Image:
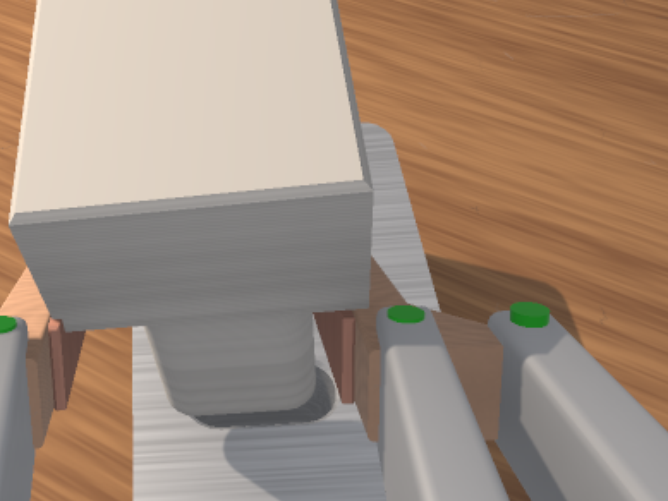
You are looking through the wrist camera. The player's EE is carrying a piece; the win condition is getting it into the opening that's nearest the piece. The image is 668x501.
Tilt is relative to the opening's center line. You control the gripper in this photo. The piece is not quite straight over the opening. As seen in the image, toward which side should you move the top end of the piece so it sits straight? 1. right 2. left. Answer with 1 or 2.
1

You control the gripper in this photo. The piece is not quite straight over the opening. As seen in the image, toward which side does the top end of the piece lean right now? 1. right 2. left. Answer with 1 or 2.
2

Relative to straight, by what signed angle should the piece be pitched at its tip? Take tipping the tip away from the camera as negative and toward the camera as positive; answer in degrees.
+3°

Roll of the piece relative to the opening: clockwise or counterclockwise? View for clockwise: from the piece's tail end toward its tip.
clockwise

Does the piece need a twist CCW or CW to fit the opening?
It needs a 2° twist CCW.

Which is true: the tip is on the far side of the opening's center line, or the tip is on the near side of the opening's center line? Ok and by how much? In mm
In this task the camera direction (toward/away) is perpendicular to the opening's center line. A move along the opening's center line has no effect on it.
near side, 5.4 mm

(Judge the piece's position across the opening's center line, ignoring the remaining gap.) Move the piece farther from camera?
Yes

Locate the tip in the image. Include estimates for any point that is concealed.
[240, 386]

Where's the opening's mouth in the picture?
[260, 392]

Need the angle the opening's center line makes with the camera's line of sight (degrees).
29°

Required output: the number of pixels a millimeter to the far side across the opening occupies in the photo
4.2

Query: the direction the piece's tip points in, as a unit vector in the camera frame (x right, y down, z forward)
[0.16, 0.63, 0.76]

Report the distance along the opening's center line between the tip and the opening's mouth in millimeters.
11.8 mm

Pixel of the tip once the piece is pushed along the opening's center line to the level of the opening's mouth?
[241, 414]
